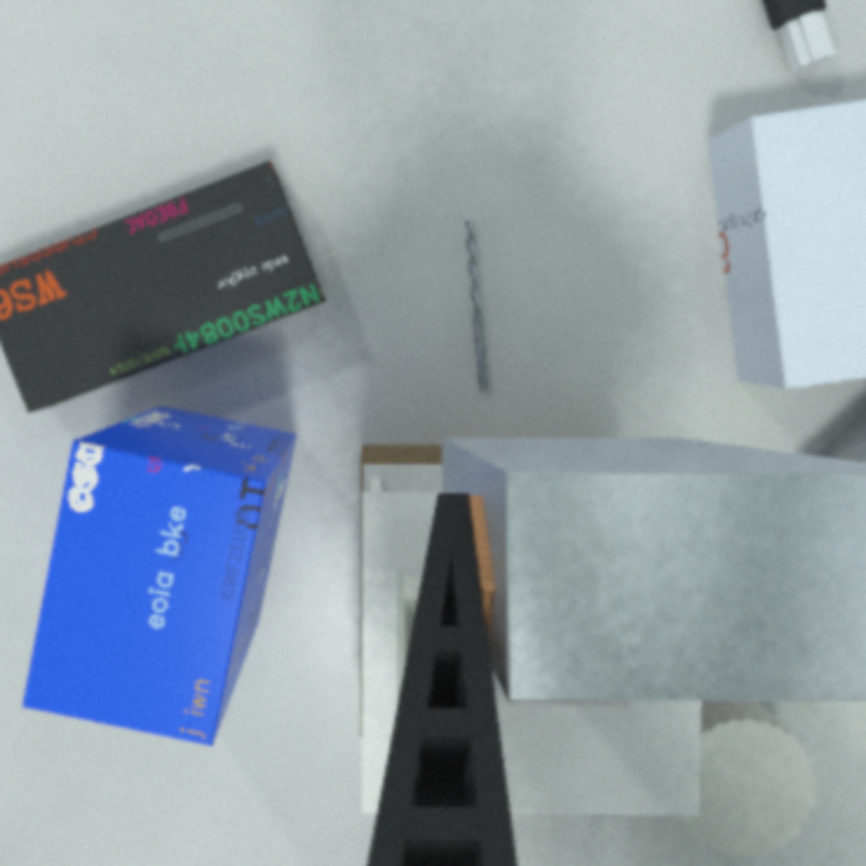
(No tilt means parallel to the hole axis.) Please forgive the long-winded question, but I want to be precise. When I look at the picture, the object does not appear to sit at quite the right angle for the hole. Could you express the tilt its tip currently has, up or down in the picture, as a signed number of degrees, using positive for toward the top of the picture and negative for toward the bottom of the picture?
-5°

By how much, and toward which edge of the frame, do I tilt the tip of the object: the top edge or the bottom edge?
5° toward the top edge

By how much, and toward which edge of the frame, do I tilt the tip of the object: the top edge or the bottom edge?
5° toward the top edge

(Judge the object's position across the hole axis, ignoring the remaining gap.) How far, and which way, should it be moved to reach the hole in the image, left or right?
4 mm left

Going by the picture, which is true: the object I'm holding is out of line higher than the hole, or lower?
higher

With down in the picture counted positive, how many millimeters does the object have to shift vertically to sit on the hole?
43 mm
